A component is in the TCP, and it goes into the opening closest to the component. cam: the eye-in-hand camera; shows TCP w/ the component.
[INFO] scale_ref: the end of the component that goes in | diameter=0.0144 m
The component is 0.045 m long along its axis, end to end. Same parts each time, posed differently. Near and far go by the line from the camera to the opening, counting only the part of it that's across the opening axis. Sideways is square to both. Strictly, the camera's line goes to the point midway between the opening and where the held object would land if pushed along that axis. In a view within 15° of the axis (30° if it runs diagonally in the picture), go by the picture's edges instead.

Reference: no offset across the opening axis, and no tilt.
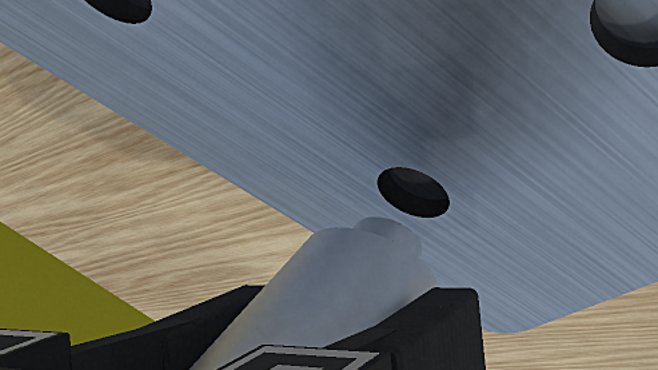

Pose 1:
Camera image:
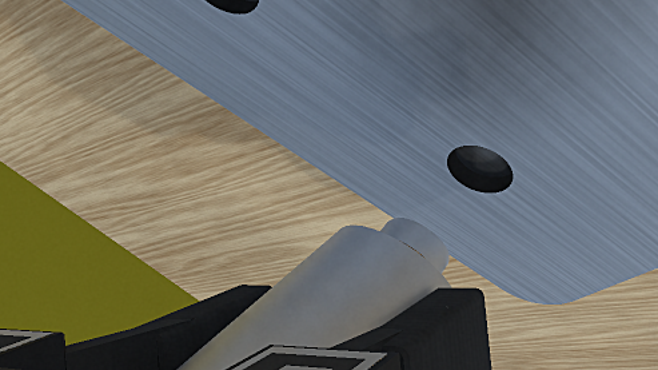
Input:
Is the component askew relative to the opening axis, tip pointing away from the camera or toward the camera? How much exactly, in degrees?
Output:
Toward, 5.8°

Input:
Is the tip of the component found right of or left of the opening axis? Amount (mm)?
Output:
Left, 5.6 mm
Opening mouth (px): [479, 170]
